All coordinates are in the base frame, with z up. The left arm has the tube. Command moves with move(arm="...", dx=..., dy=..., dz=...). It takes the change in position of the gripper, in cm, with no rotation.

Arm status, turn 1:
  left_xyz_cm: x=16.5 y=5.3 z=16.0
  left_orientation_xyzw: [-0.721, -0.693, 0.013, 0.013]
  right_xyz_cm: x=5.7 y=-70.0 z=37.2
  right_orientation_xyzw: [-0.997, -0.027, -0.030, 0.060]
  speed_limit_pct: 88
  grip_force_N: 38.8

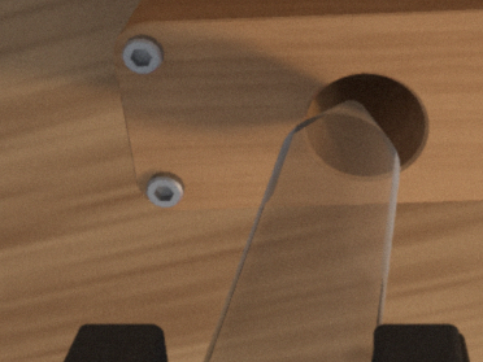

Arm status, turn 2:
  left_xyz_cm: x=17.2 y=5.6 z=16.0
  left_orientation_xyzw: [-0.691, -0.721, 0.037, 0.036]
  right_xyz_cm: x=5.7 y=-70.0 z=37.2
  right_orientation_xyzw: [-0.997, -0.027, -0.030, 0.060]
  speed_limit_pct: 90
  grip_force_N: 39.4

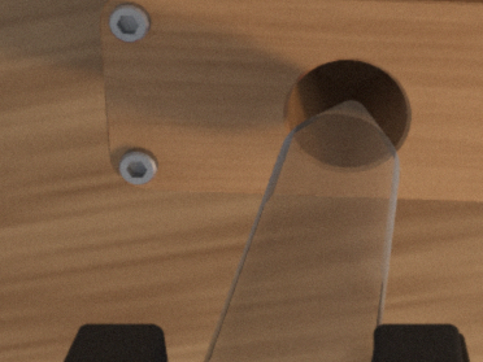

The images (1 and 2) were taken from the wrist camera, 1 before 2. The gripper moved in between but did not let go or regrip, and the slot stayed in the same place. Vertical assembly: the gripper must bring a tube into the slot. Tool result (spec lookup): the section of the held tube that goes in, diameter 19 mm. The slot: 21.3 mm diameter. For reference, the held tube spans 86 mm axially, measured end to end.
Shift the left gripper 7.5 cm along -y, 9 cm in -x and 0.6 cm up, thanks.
move(arm="left", dx=-9.0, dy=-7.5, dz=0.6)
